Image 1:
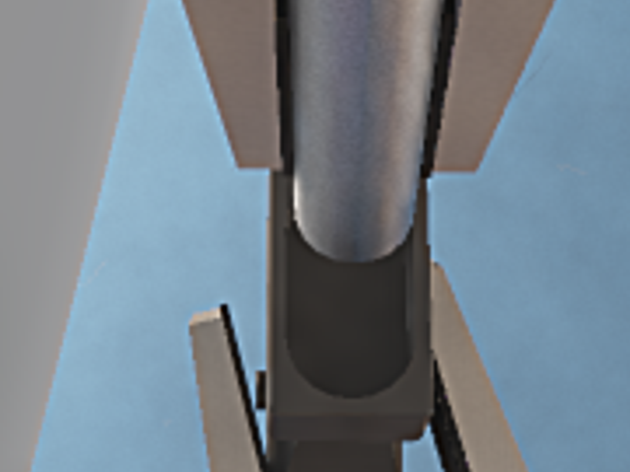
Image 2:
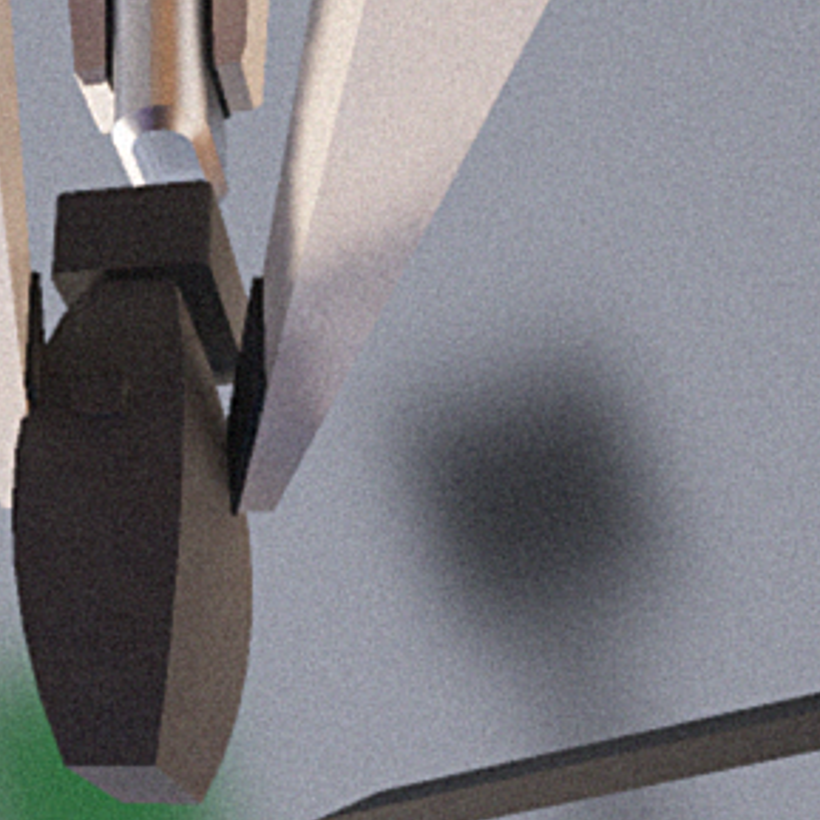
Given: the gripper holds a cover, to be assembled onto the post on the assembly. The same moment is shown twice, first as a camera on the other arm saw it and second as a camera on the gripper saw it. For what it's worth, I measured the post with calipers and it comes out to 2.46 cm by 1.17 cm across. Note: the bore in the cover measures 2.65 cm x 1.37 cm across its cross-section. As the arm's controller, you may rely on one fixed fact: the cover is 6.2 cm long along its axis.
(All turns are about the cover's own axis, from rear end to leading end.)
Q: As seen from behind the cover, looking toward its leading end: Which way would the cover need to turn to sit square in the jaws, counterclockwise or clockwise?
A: clockwise

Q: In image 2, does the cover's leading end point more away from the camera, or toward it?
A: away

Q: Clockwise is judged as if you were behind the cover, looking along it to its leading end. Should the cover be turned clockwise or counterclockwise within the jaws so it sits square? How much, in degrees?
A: 14° clockwise

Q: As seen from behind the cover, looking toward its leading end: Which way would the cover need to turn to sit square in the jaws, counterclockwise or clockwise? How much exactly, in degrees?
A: 14° clockwise

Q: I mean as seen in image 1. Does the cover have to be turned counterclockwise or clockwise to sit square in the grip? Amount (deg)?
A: 14° counterclockwise
